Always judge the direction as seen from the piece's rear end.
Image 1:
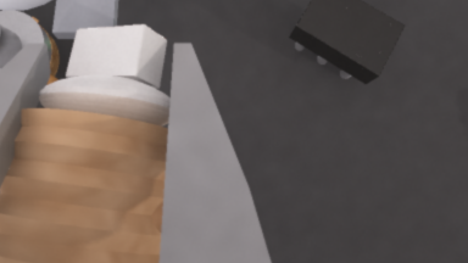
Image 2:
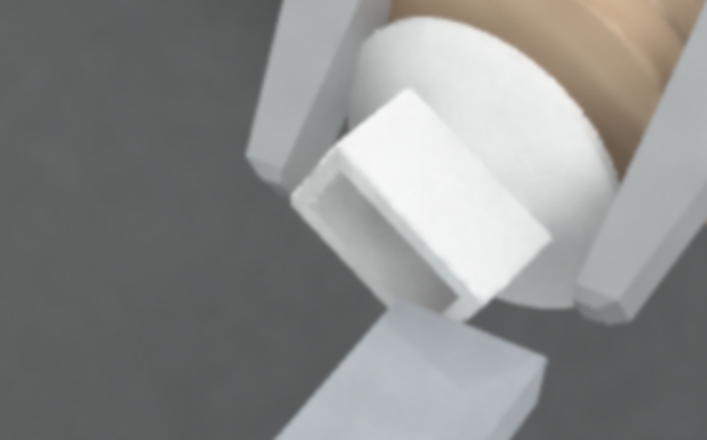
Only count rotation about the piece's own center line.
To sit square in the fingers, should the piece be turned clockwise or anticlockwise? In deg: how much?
clockwise, 28°
